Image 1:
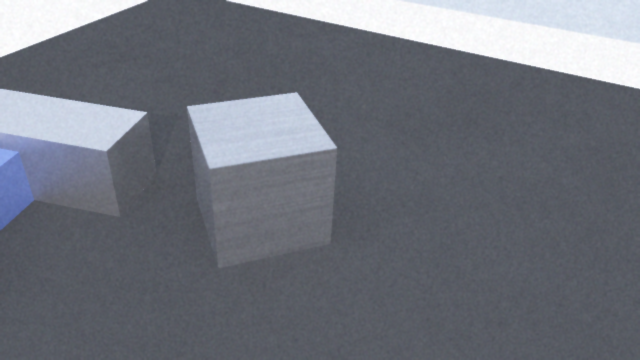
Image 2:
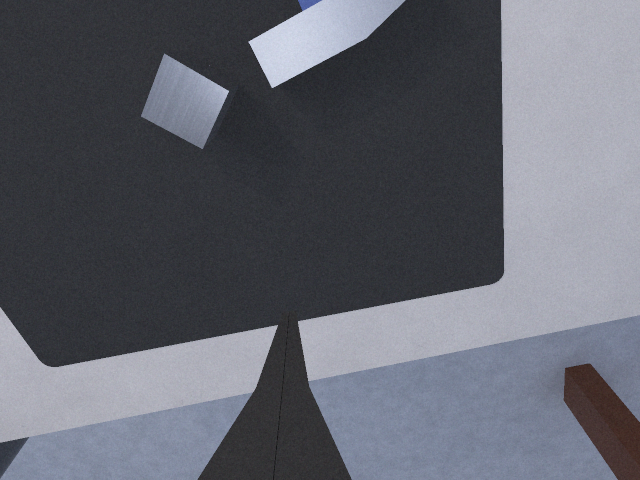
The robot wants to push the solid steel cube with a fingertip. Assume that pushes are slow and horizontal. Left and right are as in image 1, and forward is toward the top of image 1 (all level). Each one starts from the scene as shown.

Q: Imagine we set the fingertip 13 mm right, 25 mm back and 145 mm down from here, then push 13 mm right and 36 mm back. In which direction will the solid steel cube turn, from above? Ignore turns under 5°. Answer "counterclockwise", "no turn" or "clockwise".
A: clockwise

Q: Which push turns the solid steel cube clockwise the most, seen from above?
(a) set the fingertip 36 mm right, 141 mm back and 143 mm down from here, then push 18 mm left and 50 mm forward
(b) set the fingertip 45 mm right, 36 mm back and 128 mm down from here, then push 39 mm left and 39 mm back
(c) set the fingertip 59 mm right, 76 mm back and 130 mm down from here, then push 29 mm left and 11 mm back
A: (c)

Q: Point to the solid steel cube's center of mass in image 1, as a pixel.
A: [259, 176]
